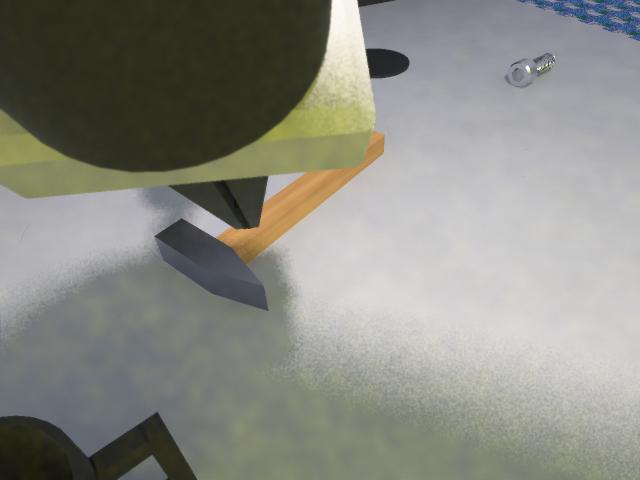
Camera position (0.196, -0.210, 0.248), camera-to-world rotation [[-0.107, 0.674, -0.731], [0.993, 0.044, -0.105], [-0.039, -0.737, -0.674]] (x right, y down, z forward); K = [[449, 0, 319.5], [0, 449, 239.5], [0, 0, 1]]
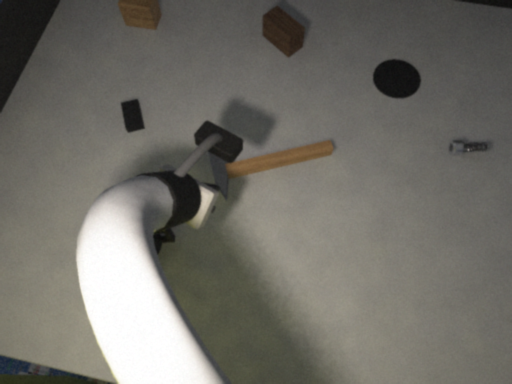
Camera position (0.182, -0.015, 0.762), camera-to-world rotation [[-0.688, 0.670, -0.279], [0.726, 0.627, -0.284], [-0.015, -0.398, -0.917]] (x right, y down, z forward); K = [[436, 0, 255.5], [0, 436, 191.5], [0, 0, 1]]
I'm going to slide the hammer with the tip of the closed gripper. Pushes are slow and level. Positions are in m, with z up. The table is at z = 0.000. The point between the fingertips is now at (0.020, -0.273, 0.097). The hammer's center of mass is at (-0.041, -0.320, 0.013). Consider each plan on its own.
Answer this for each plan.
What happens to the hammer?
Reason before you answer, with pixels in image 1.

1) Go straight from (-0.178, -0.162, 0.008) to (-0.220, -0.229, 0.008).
Center of mass: (221, 251)
Path: (421, 163) to (353, 139)
Looking along the push, its line passes 0.200 m right of the center of mass.
Pushing on the right turns it counterclockwise.
Answer: It slides, and turns counterclockwise by about 10° (seen from above).

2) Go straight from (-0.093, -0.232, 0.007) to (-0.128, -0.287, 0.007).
Center of mass: (221, 251)
Path: (341, 218) to (284, 191)
Looking along the push, its line passes 0.091 m right of the center of mass.
Pushing on the right turns it counterclockwise.
Answer: It slides, and turns counterclockwise by about 20° (seen from above).

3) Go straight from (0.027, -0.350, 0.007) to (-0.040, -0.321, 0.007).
Center of mass: (221, 251)
Path: (153, 325) to (221, 257)
The line of the push goes through the center of mass.
That leaves almost no lever to turn it.
Answer: It slides along with almost no turn.
